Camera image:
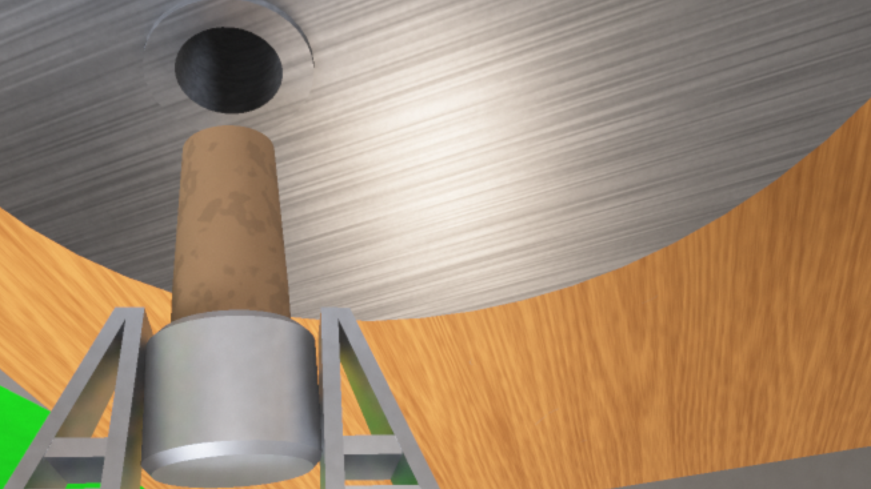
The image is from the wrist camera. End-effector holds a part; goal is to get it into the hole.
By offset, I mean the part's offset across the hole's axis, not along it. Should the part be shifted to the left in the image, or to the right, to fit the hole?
It should be shifted to the left.
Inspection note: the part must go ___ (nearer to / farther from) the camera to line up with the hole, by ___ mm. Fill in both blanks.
Nearer to, 5.0 mm
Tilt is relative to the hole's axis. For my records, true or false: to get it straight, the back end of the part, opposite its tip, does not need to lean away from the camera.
True
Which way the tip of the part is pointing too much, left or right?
It points too much to the left.
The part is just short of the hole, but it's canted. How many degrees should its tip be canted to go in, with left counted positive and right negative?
-5°
